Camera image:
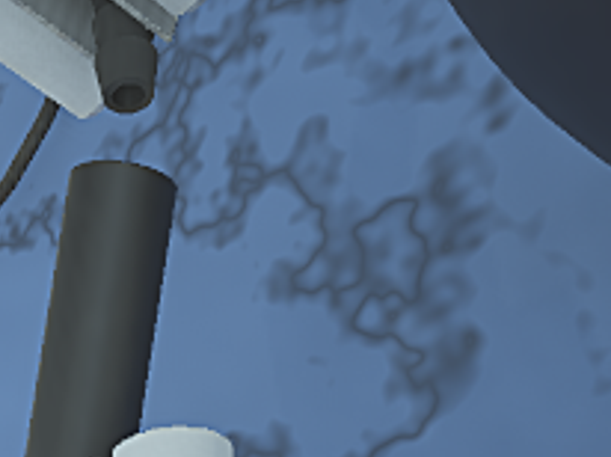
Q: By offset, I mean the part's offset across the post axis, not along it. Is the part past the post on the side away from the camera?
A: No
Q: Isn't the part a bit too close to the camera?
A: Yes
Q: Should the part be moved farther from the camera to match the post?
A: Yes
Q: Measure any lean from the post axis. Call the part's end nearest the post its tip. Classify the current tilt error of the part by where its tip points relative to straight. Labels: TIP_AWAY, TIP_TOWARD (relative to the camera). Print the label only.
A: TIP_TOWARD
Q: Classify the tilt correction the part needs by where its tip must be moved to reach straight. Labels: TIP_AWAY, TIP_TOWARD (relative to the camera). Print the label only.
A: TIP_AWAY
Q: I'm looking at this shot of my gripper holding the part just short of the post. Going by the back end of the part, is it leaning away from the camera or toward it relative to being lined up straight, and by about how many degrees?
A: Away from the camera, 17.0°
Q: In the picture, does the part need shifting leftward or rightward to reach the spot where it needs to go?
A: It needs shifting rightward.
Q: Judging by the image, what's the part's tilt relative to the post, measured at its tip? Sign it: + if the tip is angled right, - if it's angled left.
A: 12.5°
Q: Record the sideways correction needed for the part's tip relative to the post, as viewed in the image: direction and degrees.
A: Left, 12.5°
